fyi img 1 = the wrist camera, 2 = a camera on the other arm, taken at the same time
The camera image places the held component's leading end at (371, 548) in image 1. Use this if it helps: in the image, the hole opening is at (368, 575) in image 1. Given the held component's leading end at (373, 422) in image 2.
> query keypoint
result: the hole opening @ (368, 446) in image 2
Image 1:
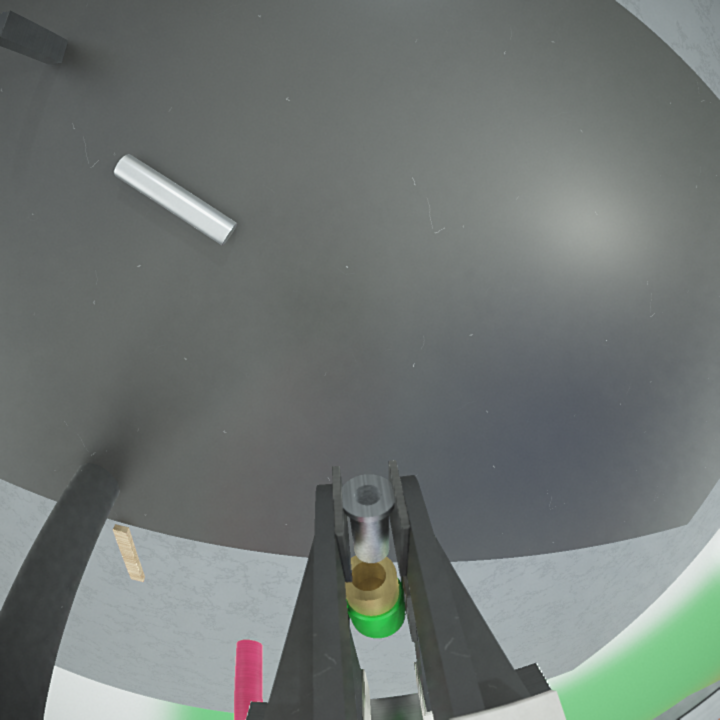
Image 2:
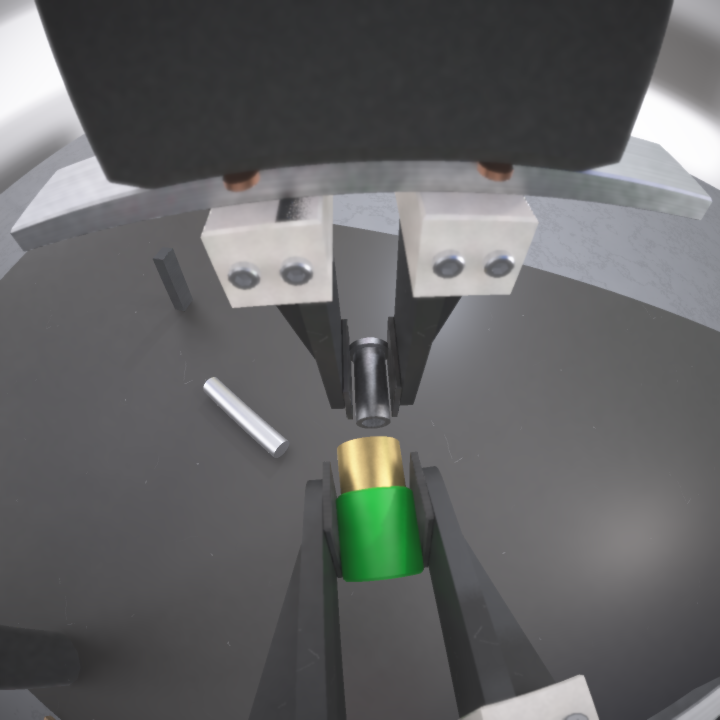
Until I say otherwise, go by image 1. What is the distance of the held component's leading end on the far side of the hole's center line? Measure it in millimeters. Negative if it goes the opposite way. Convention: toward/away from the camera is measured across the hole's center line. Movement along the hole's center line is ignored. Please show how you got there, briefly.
Image 1: tip at (371, 548), hole at (368, 575)
Image 2: tip at (373, 422), hole at (368, 446)
Let g be the gap along the axis, d the offset away from image 1's camera, and s the offset to the right in image 1
s ≈ 2.8 mm
In image 1 it looks 7.5 mm out along the axis: 0.46 g + 0.89 d - 0.02 s = 7.5
In image 2 it looks 6.7 mm out along the axis: 0.96 g - 0.29 d - 0.03 s = 6.7
Solving: g = 8.3 mm, d = 4.2 mm
Final answer: 4.2
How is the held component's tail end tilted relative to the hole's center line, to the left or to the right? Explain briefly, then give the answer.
Tip at (371, 548)
20 mm back along its center line: (368, 506)
If it were straight, that would be at (363, 507)
The difference has a component of 5.1 px to the right
At about 4.13 px/mm, that's 5.1 / 4.13 = 1.2 mm
Its tail end leans asin(1.2 / 20) = 3° that way, so its tip points to the left
Final answer: Right
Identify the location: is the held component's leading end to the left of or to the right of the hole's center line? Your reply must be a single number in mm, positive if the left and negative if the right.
-2.8
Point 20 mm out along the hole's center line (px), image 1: (359, 541)
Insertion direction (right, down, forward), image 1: [0.12, 0.87, 0.48]
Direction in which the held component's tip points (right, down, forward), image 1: [0.06, 0.87, 0.48]
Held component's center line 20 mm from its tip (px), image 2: (369, 362)
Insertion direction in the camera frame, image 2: [0.11, 0.84, -0.53]
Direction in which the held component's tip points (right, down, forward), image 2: [0.04, 0.85, -0.53]
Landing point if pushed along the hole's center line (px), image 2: (376, 450)
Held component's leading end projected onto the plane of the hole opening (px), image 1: (374, 562)
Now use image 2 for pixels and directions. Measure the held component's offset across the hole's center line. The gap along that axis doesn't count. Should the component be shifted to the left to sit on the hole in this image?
Yes
